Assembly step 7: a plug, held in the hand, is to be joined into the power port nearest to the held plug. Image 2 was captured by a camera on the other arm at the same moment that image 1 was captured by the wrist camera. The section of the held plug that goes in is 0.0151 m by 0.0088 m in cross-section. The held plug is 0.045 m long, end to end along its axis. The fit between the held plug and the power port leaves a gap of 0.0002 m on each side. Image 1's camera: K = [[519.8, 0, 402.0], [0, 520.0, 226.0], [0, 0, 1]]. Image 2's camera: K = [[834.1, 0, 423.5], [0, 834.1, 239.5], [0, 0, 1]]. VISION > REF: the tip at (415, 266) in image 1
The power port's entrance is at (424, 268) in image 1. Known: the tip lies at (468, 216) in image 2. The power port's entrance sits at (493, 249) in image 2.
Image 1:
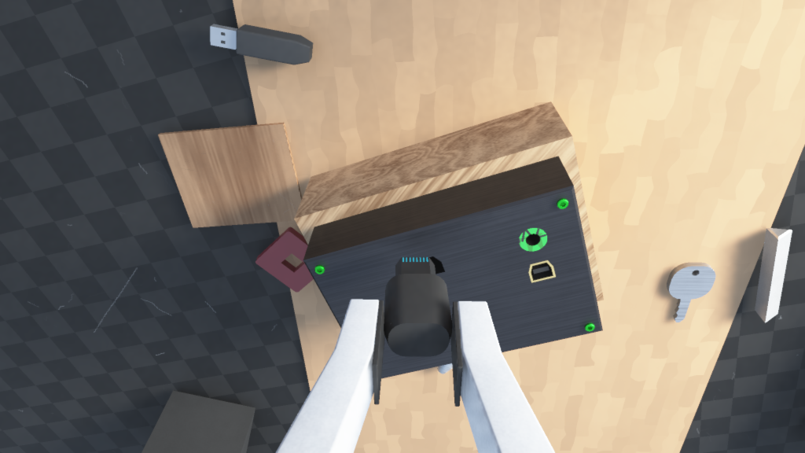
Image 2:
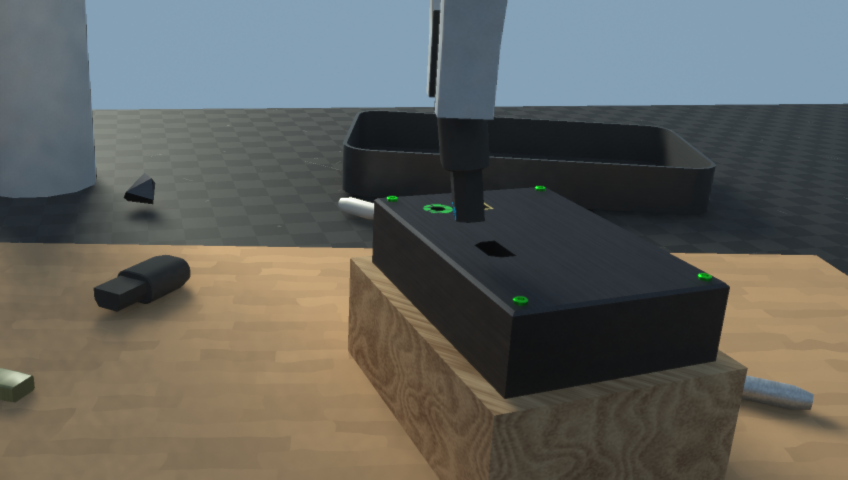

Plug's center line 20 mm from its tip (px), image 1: (416, 295)
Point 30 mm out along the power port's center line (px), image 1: (424, 317)
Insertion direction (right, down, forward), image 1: [0.03, -0.54, 0.84]
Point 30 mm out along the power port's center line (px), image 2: (501, 161)
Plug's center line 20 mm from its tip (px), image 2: (464, 155)
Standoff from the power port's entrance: 12.4 mm
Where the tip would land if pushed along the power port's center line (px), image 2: (465, 252)
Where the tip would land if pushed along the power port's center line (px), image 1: (415, 248)

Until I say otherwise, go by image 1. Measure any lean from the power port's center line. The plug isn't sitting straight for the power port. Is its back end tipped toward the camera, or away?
Toward

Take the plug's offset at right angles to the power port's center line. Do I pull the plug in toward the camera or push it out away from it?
Push it out away from the camera, 9.9 mm.

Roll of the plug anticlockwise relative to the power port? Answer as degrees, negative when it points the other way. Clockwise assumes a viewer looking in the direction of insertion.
-19

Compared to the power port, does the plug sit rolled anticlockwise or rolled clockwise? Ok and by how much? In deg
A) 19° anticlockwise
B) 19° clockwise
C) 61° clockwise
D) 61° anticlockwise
B

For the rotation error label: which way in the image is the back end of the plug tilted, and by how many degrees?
Right, 2°

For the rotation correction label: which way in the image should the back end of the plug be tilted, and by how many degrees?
Left, 2°
